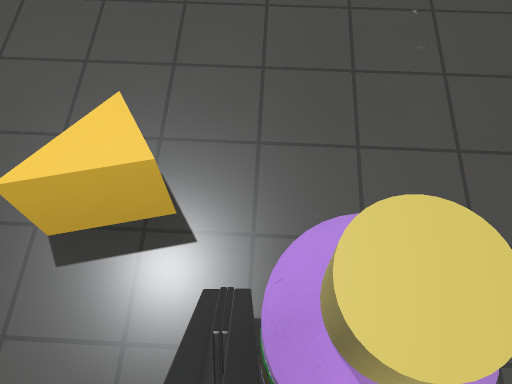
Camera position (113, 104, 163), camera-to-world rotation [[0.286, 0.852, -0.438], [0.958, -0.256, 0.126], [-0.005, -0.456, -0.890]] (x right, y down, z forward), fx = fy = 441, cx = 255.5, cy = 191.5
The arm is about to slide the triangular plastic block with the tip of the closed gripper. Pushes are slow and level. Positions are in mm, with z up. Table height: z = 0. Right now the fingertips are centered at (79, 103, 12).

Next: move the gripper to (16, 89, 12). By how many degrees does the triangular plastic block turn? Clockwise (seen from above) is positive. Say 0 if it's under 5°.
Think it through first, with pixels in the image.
The push goes from (227, 310) to (152, 166).
In the image, it goes mostly up.
The center of mass is at (109, 174). Projected to the push's height, it's at (116, 186).
The push's line passes right of the center of mass.
Pushing up, right of the center of mass, turns it counterclockwise.
Answer: -47

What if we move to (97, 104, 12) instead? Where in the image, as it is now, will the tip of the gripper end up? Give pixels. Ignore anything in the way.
(245, 365)

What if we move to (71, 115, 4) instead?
(254, 283)

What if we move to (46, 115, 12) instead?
(235, 214)

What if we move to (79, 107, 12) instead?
(239, 306)

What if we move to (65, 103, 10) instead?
(218, 273)
